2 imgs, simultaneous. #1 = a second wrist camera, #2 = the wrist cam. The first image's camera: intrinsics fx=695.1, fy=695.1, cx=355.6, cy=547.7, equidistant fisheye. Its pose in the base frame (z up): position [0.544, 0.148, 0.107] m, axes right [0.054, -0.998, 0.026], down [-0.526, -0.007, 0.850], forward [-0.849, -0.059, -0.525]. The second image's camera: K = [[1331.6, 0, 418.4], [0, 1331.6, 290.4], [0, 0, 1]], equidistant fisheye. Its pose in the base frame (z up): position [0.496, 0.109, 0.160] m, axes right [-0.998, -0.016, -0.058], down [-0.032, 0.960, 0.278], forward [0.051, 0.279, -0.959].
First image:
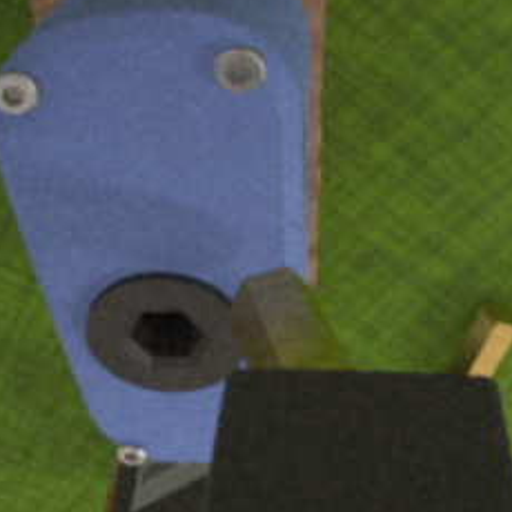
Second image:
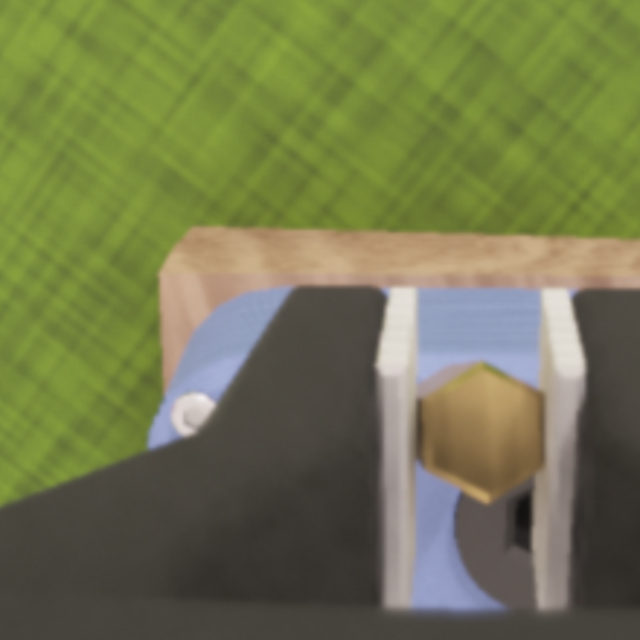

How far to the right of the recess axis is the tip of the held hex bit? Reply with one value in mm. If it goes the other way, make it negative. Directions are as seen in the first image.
10.7
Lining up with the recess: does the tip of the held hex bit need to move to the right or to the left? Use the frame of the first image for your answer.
Left
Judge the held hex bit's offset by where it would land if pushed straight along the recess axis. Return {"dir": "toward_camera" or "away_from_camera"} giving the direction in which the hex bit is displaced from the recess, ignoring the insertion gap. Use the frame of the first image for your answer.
{"dir": "toward_camera"}
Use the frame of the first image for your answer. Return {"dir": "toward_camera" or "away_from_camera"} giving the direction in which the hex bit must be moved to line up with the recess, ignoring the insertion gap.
{"dir": "away_from_camera"}
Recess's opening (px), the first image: (164, 341)
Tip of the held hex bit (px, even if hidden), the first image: (267, 296)
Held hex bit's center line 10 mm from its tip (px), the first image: (298, 363)
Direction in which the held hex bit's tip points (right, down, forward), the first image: [-0.36, -0.85, 0.39]
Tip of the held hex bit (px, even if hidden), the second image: (448, 416)
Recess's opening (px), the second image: (558, 527)
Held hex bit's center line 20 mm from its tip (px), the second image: (466, 424)
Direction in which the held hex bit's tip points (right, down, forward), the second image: [-0.05, 0.07, 1.00]
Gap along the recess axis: 4.5 mm
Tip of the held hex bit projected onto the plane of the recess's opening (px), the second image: (446, 399)
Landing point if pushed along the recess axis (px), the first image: (270, 269)
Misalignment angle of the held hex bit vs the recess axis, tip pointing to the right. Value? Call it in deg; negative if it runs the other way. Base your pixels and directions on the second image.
-5
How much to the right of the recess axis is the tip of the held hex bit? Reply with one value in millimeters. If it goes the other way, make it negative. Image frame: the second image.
-7.7
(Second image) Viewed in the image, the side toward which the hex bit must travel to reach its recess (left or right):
Right
